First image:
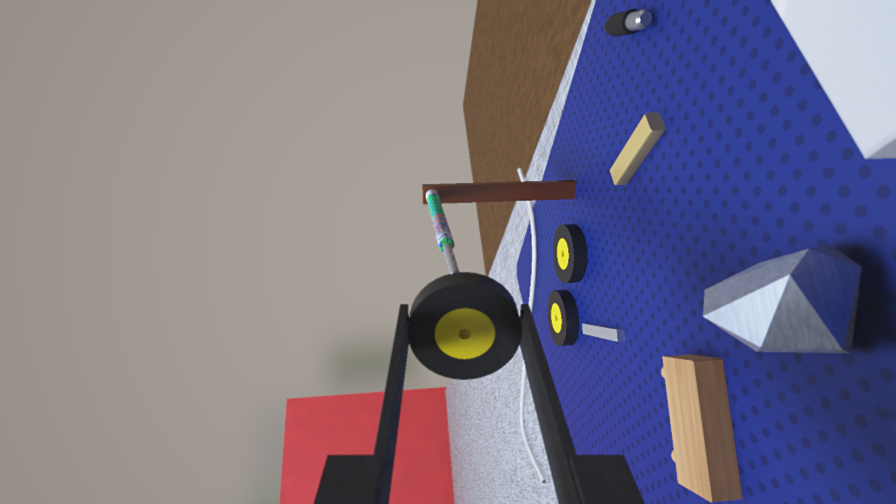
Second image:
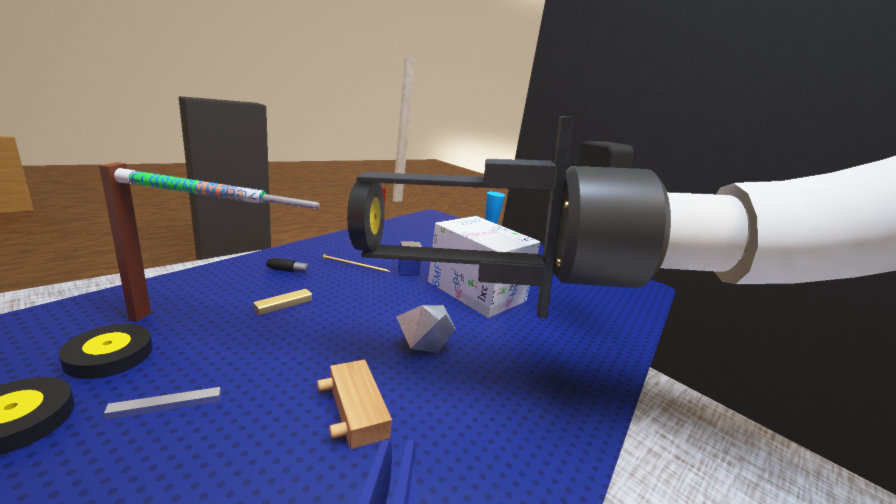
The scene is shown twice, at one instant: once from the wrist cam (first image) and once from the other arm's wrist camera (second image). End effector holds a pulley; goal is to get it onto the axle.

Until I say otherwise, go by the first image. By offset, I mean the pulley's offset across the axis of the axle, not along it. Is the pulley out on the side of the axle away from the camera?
Yes
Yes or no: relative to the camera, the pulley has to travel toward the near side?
Yes
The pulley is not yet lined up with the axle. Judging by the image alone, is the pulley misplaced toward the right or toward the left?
Toward the left
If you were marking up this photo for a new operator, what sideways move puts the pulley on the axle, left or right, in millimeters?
Right, 2 mm
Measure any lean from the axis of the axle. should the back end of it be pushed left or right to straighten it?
right
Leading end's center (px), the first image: (463, 319)
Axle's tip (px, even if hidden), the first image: (455, 275)
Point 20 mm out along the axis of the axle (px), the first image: (461, 296)
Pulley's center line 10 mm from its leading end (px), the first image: (464, 333)
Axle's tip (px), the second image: (319, 206)
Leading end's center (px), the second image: (359, 214)
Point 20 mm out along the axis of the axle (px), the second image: (348, 210)
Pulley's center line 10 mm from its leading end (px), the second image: (374, 215)
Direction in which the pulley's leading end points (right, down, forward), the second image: [-0.99, -0.06, 0.09]
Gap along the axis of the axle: 29 mm
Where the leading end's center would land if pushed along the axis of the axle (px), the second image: (315, 208)
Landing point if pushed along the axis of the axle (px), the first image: (455, 287)
